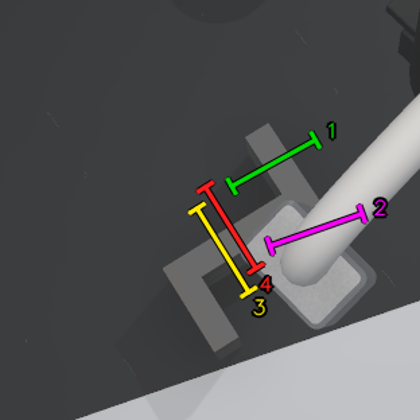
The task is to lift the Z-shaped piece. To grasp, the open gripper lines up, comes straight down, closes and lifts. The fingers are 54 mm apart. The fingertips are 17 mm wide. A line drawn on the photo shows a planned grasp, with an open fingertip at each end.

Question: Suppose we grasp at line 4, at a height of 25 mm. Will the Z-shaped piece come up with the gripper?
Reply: Yes
